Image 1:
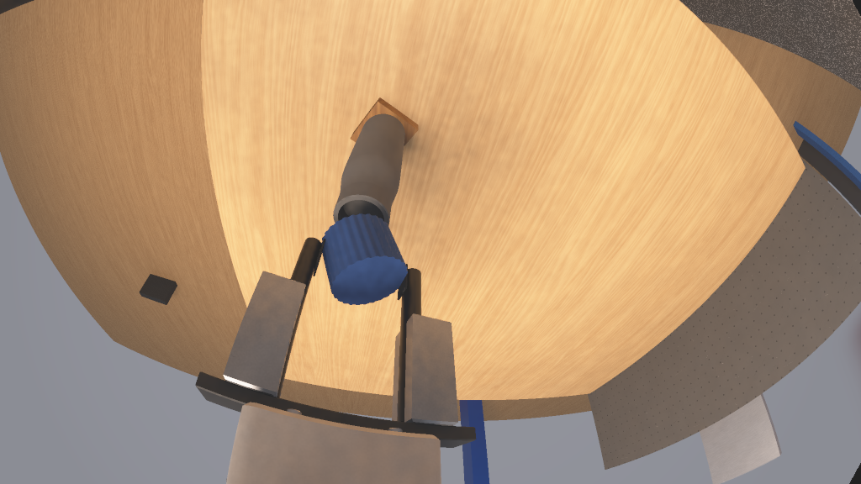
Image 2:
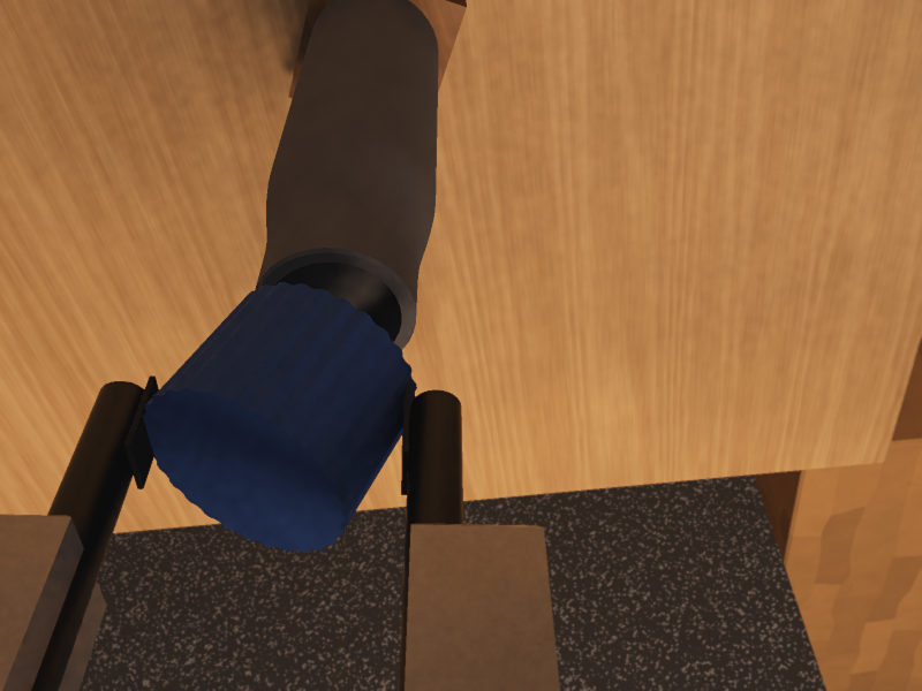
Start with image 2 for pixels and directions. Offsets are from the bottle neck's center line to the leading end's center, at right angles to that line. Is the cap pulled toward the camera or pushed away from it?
pulled
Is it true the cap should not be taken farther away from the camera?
No
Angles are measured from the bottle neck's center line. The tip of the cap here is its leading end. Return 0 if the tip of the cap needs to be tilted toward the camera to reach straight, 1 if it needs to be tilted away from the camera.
1
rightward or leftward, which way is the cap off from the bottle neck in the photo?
leftward
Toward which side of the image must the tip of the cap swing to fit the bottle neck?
Left
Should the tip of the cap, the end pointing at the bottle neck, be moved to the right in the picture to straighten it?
No
